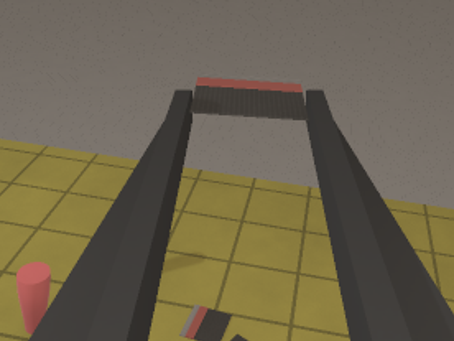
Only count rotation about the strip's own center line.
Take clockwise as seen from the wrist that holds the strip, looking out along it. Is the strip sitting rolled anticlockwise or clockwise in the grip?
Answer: Clockwise

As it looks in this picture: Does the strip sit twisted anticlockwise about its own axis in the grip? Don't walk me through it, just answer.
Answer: No

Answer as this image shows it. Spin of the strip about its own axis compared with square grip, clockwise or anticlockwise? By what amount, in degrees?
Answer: 4° clockwise

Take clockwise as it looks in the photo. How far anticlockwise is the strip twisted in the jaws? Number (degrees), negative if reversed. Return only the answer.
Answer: -4
